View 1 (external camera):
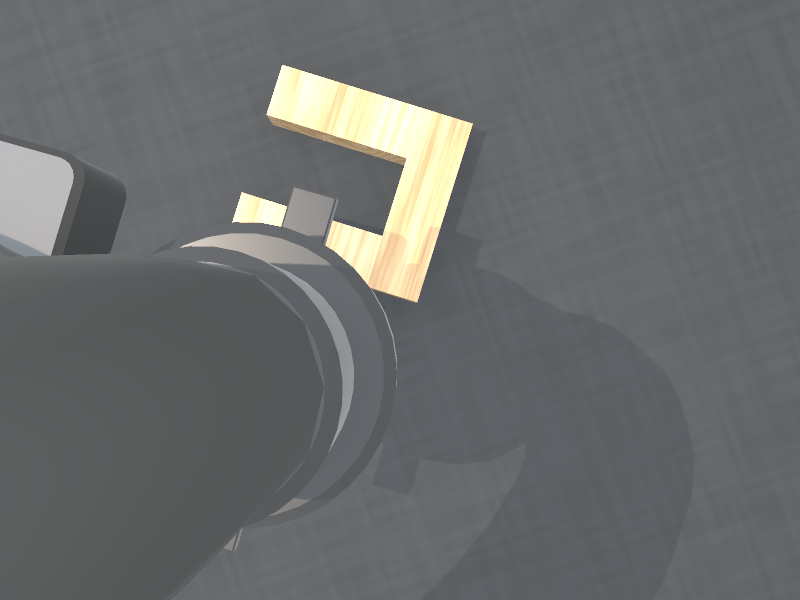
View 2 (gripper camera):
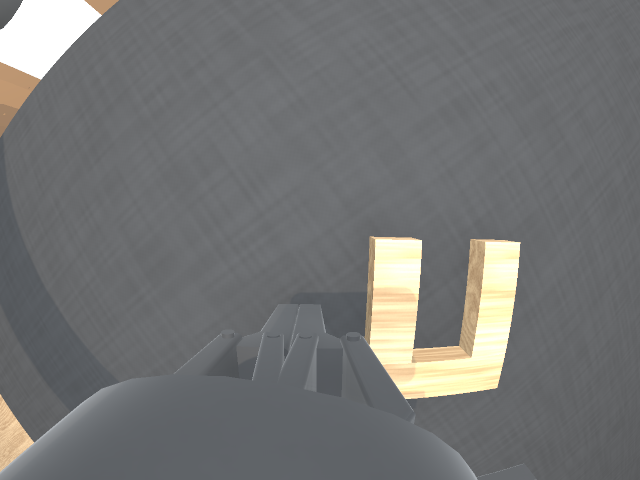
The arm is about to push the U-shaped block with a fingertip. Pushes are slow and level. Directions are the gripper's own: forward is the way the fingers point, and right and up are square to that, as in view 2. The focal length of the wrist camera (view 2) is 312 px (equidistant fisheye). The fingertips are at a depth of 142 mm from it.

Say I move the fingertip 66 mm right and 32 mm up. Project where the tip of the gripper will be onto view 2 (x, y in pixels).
(440, 260)

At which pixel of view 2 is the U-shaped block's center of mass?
(440, 329)

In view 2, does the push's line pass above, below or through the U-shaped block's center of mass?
Above it

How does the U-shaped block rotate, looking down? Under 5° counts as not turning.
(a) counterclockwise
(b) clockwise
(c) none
b
